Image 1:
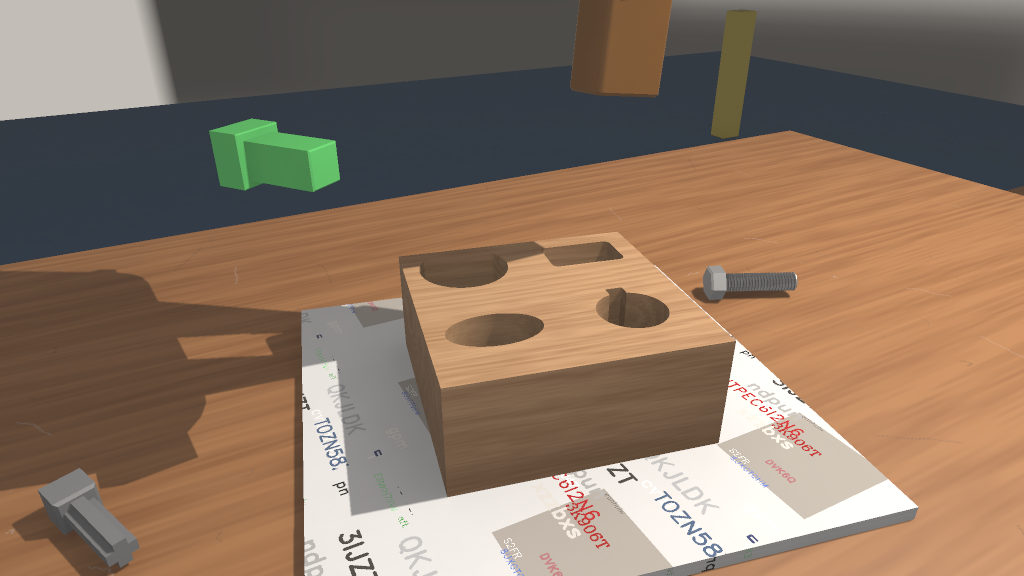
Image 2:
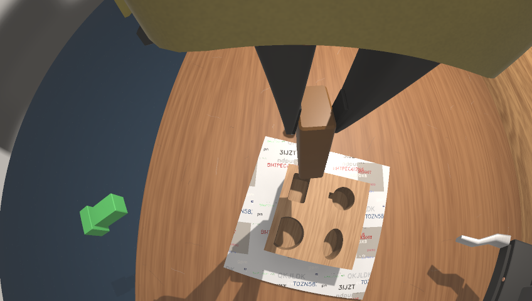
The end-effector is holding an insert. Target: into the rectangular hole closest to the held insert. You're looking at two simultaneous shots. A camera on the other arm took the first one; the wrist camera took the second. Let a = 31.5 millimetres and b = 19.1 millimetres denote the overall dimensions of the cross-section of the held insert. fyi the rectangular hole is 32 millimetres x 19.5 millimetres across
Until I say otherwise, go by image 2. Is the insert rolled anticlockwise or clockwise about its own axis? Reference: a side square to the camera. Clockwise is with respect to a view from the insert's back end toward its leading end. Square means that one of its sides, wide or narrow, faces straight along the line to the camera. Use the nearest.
anticlockwise
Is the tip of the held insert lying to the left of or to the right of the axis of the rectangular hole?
right
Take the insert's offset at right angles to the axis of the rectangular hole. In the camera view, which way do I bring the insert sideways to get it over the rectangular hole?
To the left
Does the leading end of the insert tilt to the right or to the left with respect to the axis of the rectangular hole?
right
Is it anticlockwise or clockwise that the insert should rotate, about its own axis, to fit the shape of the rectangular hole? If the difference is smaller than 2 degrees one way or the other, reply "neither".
clockwise
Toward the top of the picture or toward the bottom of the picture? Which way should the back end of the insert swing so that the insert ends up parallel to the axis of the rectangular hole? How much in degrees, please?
down, 8 degrees
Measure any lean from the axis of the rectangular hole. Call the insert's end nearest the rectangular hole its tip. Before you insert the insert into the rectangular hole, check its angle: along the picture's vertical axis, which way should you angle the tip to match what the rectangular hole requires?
Up
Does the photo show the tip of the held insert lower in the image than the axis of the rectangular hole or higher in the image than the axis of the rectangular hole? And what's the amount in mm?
higher, 9 mm
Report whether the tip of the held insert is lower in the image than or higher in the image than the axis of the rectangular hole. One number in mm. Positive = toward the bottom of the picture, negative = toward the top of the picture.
-9
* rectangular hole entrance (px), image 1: (581, 253)
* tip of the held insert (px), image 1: (614, 94)
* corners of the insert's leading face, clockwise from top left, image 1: (571, 90), (627, 92), (656, 97), (599, 95)
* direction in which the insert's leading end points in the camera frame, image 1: [-0.08, 0.94, 0.34]
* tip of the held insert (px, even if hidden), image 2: (309, 160)
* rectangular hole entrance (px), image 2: (299, 187)
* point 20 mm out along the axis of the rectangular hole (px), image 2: (300, 184)
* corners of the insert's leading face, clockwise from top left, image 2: (297, 146), (317, 144), (321, 176), (300, 178)
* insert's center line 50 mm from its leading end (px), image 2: (312, 123)
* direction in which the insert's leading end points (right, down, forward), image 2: [0.14, 0.49, 0.86]
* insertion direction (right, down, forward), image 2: [0.08, 0.37, 0.93]
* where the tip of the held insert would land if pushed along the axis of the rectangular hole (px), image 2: (302, 180)
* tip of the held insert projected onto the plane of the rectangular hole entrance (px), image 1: (603, 252)
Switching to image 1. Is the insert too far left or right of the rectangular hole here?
right
